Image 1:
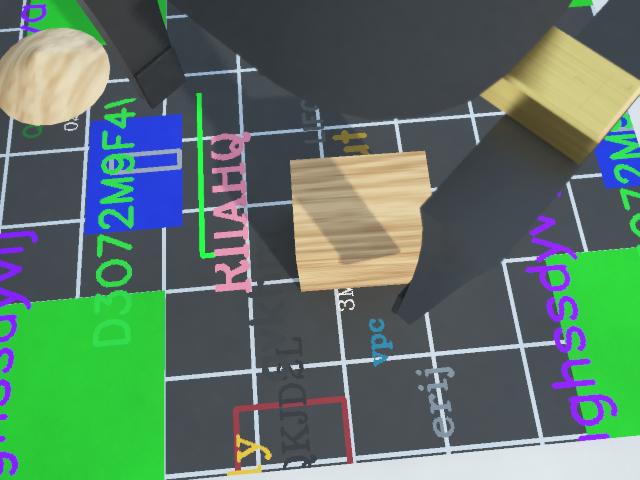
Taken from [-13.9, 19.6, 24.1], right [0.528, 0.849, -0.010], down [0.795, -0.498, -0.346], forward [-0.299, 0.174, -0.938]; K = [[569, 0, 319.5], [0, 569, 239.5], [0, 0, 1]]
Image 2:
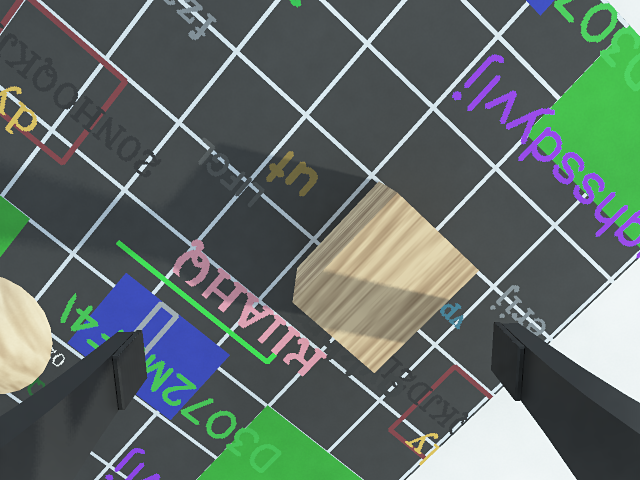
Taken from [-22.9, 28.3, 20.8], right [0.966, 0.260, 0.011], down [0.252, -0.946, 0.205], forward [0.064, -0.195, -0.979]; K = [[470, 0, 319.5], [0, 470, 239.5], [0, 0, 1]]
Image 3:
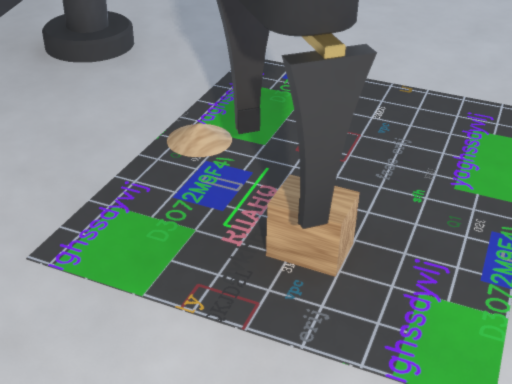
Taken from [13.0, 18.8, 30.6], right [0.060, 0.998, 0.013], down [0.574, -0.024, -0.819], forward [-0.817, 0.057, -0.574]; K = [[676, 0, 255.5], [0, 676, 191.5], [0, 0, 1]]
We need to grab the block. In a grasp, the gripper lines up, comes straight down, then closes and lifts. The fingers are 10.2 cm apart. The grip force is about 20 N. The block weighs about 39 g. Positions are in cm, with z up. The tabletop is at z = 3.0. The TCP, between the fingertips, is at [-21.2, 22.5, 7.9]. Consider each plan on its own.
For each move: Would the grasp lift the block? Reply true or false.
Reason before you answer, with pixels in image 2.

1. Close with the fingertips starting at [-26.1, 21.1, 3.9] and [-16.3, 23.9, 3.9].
Open fingertips: [182, 306] and [452, 300]
Their height above the table: 0.9 cm
Way in: clear.
The fingers overlap it by 3.1 cm from their tips.
They meet a corner or a slope.
That's too steep for friction to hold.
Answer: false

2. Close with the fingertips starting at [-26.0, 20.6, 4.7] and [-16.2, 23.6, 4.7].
Open fingertips: [179, 327] and [460, 317]
Their height above the table: 1.7 cm
Way in: clear.
The fingers overlap it by 2.3 cm from their tips.
They meet a corner or a slope.
That's too steep for friction to hold.
Answer: false

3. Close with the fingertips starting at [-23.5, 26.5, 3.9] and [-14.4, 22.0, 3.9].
Open fingertips: [286, 184] and [485, 357]
Their height above the table: 0.9 cm
Way in: clear.
The fingers overlap it by 3.2 cm from their tips.
Width at the pads: 3.4 cm
Once gripped, the pads press on it head-on.
Weight: about 39 g
Center of mass: [376, 269], 0.1 cm horizontally from the middle of where it's gripped
The pads can hold that.
Answer: true

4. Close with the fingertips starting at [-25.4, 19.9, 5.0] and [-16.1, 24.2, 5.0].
Open fingertips: [187, 353] and [470, 306]
Their height above the table: 2.0 cm
Way in: clear.
The fingers overlap it by 2.0 cm from their tips.
They only catch its edge, so the first finger pushes it aside.
Answer: false

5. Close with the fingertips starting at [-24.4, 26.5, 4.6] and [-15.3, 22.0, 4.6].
Open fingertips: [259, 181] and [469, 362]
Their height above the table: 1.6 cm
Way in: clear.
The fingers overlap it by 2.4 cm from their tips.
Width at the pads: 3.4 cm
Once gripped, the pads press on it head-on.
Weight: about 39 g
Center of mass: [376, 269], 0.4 cm horizontally from the middle of where it's gripped
The pads can hold that.
Answer: true

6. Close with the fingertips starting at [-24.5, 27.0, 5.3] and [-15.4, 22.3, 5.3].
Open fingertips: [259, 166] and [475, 360]
Their height above the table: 2.3 cm
Way in: clear.
The fingers overlap it by 1.8 cm from their tips.
Width at the pads: 3.4 cm
Once gripped, the pads press on it head-on.
Weight: about 39 g
Center of mass: [376, 269], 0.1 cm horizontally from the middle of where it's gripped
The pads can hold that.
Answer: true

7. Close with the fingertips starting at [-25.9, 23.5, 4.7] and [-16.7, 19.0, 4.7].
Open fingertips: [197, 251] and [408, 423]
Their height above the table: 1.7 cm
Way in: clear.
Between the pads: nothing. They close 0.6 cm to the side of it.
Answer: false

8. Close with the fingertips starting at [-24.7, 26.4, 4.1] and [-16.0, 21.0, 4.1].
Open fingertips: [251, 181] and [439, 373]
Their height above the table: 1.1 cm
Way in: clear.
The fingers overlap it by 2.9 cm from their tips.
Width at the pads: 3.5 cm
Once gripped, the pads press on it head-on.
Weight: about 39 g
Center of mass: [376, 269], 1.1 cm horizontally from the middle of where it's gripped
The pads can hold that.
Answer: true
